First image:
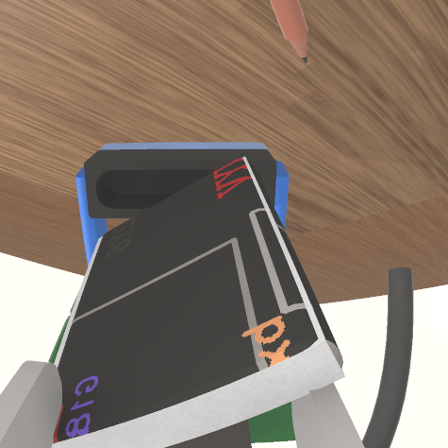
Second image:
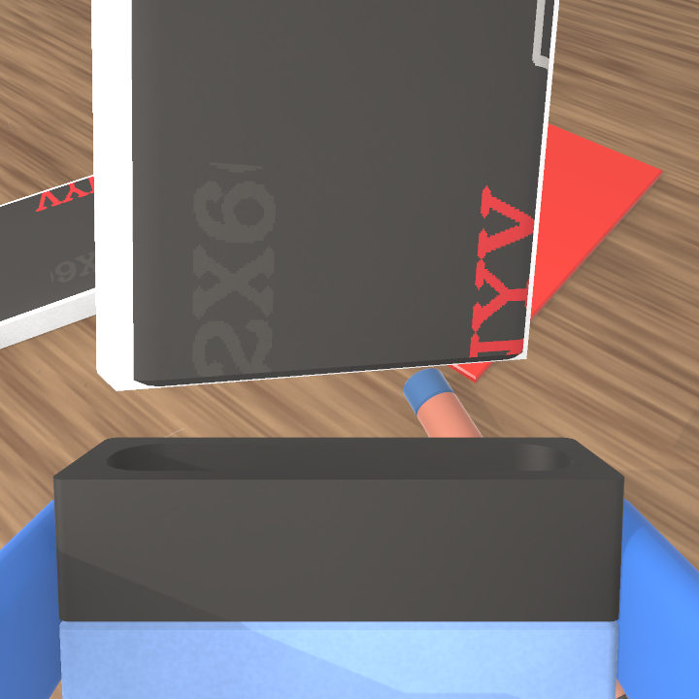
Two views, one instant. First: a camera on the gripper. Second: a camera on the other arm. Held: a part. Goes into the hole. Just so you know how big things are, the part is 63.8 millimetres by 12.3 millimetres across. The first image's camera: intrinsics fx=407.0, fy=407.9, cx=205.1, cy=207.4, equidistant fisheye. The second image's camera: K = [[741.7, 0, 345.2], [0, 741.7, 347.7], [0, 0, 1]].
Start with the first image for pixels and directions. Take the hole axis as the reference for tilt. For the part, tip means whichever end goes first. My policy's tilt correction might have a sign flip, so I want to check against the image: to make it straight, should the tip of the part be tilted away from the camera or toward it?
The tip should be tilted away from the camera.
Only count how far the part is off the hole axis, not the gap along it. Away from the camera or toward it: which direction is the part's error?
Away from the camera.
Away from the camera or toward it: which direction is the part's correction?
Toward the camera.
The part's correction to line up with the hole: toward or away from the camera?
Toward
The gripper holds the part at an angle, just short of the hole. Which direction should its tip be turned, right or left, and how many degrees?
Right, 3 degrees
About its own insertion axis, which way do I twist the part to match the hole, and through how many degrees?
Clockwise, through 30 degrees.
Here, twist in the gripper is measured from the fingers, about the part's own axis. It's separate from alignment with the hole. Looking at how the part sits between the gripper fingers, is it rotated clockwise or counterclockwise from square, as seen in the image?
Counterclockwise
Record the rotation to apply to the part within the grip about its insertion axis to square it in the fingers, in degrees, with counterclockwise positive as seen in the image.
-30°
